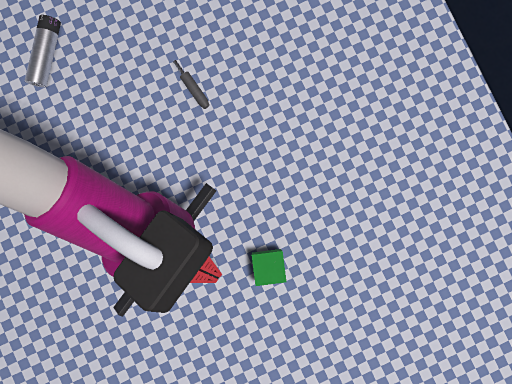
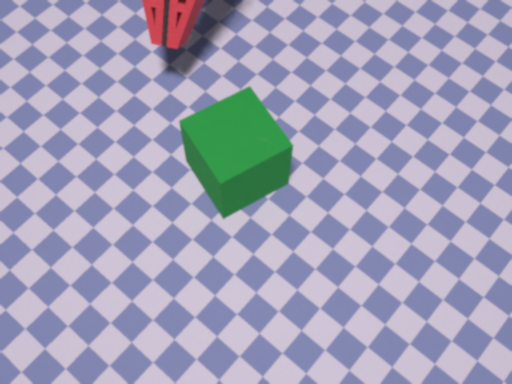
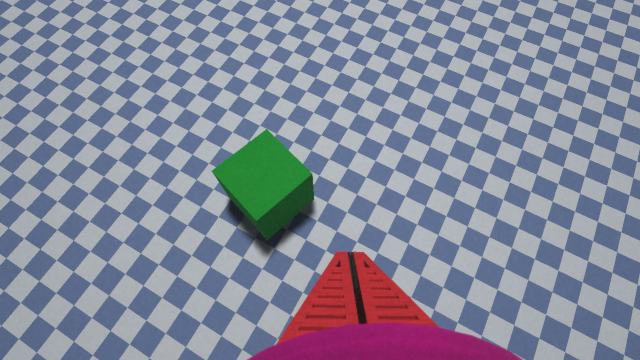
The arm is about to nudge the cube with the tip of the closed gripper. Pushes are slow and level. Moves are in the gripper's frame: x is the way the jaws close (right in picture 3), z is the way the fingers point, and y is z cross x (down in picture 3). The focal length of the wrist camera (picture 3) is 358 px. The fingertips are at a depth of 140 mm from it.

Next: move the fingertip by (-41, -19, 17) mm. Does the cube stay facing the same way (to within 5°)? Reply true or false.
false

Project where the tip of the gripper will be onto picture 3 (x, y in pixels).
(251, 206)

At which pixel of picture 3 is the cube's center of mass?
(267, 186)

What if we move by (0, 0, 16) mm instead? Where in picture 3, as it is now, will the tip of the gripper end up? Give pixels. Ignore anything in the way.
(347, 248)

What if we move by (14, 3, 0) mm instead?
(384, 274)

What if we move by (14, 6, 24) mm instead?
(375, 252)

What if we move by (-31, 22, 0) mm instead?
(273, 314)
